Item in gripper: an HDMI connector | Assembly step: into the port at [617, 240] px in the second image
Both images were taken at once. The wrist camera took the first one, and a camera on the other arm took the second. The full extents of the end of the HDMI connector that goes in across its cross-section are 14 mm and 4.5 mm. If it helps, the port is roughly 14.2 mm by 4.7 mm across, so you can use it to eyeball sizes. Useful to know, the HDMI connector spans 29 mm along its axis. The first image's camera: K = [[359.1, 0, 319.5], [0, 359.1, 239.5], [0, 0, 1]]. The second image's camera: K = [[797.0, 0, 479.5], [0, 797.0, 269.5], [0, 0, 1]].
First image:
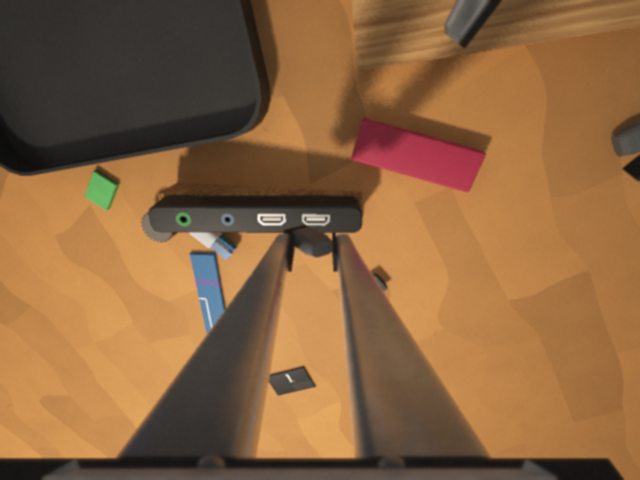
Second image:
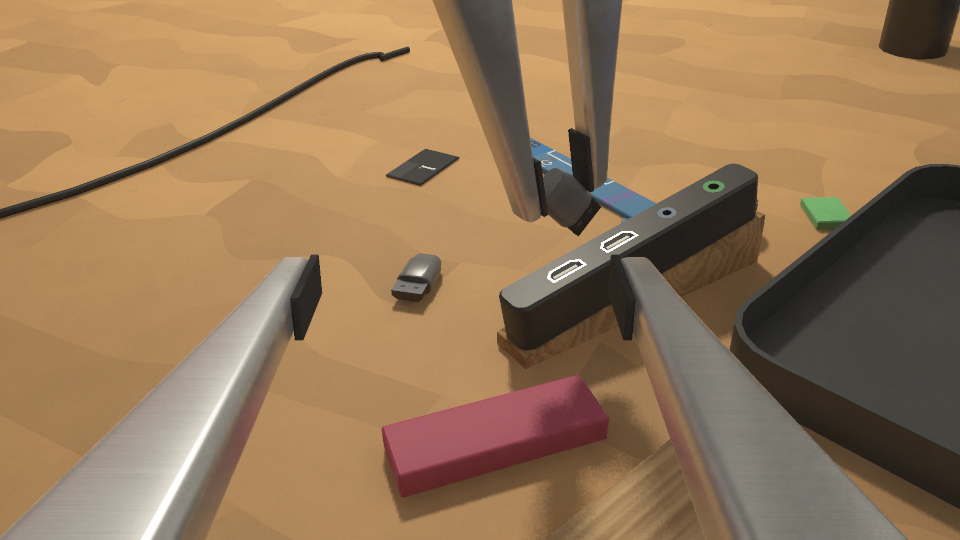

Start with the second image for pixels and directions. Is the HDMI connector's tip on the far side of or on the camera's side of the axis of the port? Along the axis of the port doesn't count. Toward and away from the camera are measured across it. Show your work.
The second image: tip at (586, 219), port at (617, 240)
The first image: tip at (294, 230), port at (271, 219)
Let g be the gap along the axis, d the offset away from the second image's camera, and s the offset to the right in the second image
s ≈ -11.3 mm
In the second image it looks 8.7 mm out along the axis: 0.8 g + 0.6 d + 0.01 s = 8.7
In the first image it looks 1.8 mm out along the axis: 0.39 g + 0.88 d - 0.28 s = 1.8
Solving: g = 18.2 mm, d = -9.6 mm
=> Camera's side
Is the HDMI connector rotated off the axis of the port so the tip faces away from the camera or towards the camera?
Away
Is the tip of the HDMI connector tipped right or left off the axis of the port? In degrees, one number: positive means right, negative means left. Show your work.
Tip at (586, 219)
20 mm back along its center line: (560, 195)
If it were straight, that would be at (582, 175)
The difference has a component of 23.3 px left
At about 2.78 px/mm, that's 23.3 / 2.78 = 8.4 mm
Its back end leans asin(8.4 / 20) = 25° that way, so its tip points right
=> 25
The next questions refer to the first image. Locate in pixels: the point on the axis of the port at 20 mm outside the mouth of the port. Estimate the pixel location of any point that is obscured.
(267, 233)
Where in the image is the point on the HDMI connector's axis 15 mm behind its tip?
(308, 239)
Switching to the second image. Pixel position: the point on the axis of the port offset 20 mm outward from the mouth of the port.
(614, 199)
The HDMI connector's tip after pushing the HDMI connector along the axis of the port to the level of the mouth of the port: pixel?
(589, 257)
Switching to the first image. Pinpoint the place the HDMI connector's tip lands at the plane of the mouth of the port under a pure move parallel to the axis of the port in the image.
(296, 218)
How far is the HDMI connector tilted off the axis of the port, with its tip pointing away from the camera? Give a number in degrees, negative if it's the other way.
11
